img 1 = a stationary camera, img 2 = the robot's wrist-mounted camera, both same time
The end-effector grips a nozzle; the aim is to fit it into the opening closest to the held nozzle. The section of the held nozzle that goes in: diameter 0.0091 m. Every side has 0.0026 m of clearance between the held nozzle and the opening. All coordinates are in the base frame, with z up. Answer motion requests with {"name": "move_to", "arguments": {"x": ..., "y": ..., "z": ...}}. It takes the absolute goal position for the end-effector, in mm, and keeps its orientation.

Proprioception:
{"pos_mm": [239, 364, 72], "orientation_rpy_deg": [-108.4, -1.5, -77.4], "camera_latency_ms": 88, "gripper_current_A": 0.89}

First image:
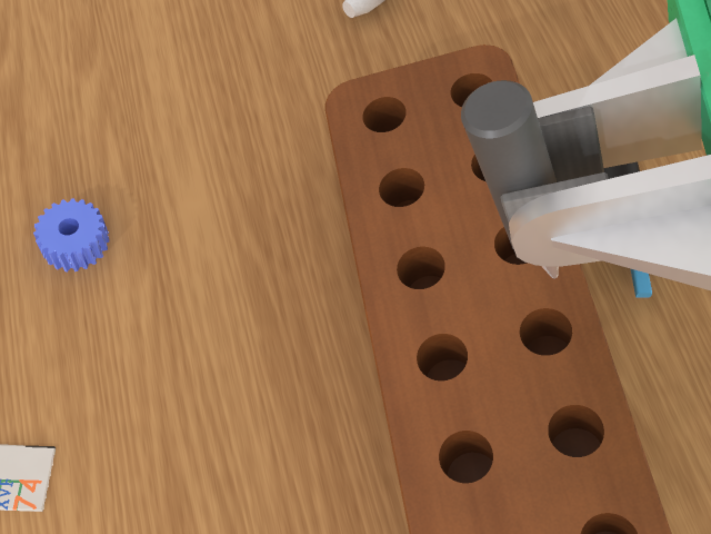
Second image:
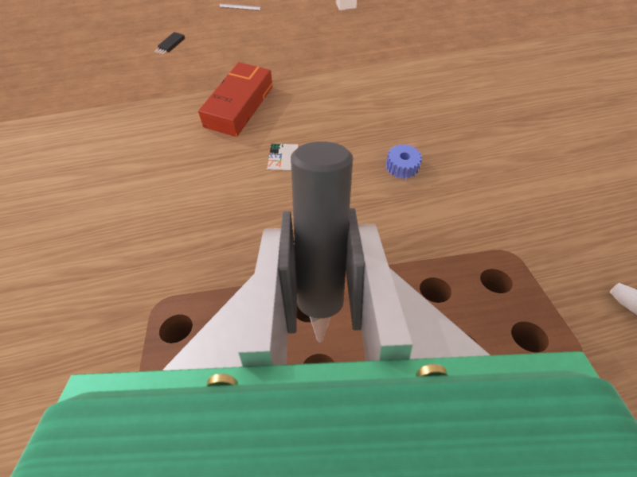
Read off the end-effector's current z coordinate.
72
